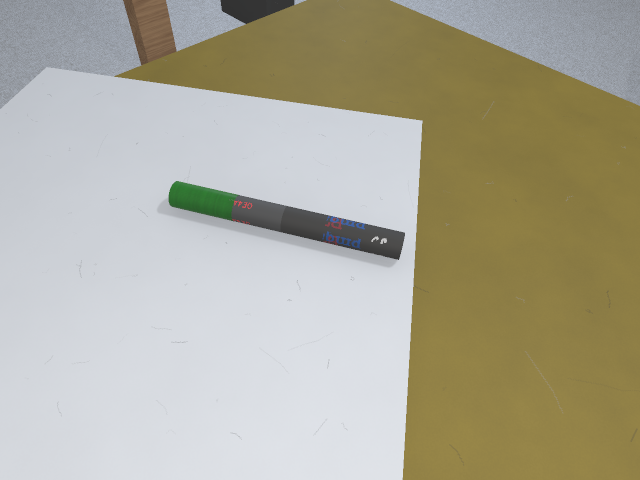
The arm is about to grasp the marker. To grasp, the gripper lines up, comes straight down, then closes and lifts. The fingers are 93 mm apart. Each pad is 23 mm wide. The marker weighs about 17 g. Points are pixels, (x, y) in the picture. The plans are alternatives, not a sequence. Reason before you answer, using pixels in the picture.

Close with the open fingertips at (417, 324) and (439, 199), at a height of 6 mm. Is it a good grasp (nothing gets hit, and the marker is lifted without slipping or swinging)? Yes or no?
Way in: clear.
Between the pads: nothing. They close 4 mm to the side of it.
Answer: No

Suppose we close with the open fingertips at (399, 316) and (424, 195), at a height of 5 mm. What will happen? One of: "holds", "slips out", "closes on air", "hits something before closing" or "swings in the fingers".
Way in: clear.
The fingers overlap it by 11 mm from their tips.
Width at the pads: 15 mm
Once gripped, the pads press on it head-on.
Weight: about 17 g
Center of mass: (284, 219), 69 mm horizontally from the middle of where it's gripped
The pads can hold that.
Answer: holds

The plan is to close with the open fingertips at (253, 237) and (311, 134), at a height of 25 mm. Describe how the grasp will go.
Way in: clear.
Between the pads: nothing. They close 8 mm short of it.
Answer: The fingers miss it, and close on air.
